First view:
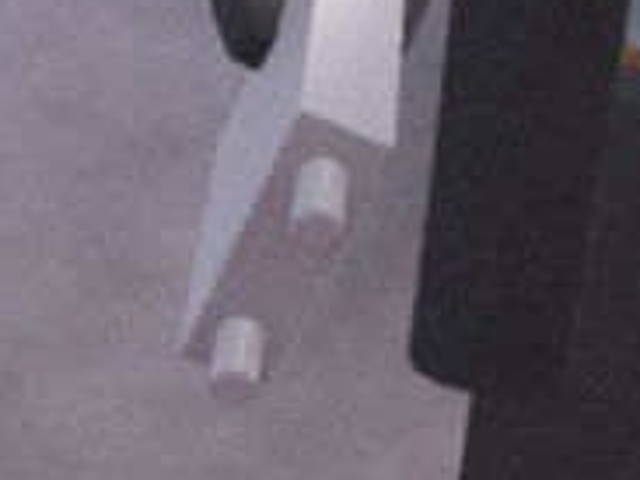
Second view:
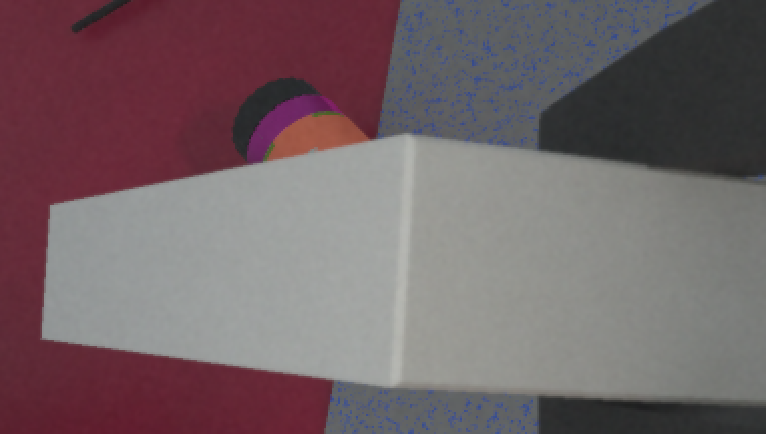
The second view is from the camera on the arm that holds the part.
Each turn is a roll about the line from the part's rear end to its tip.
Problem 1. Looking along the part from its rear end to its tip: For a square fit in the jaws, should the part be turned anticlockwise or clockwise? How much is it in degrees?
4.0° anticlockwise
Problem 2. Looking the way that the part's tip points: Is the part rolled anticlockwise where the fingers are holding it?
no
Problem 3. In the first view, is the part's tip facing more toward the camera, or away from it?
toward
